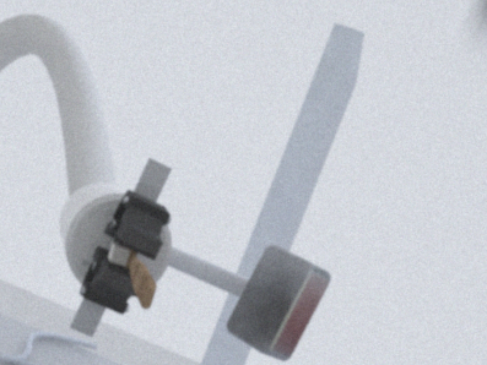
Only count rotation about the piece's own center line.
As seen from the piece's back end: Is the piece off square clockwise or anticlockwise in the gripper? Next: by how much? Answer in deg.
Clockwise, 9°
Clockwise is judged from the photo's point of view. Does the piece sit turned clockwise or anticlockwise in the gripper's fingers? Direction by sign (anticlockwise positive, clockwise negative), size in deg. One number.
9
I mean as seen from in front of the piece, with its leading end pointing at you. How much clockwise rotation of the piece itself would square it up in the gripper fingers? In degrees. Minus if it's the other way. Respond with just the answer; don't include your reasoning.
9
